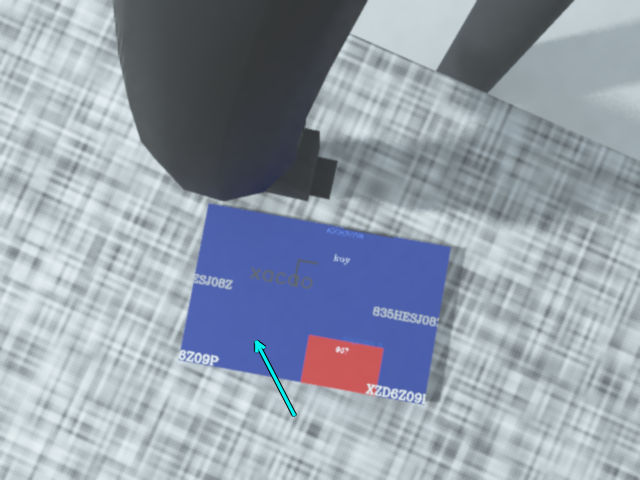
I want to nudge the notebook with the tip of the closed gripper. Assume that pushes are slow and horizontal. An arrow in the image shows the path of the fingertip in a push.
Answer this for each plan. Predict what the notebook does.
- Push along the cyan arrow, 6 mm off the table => It slides, and turns clockwise by about 15° (seen from above).
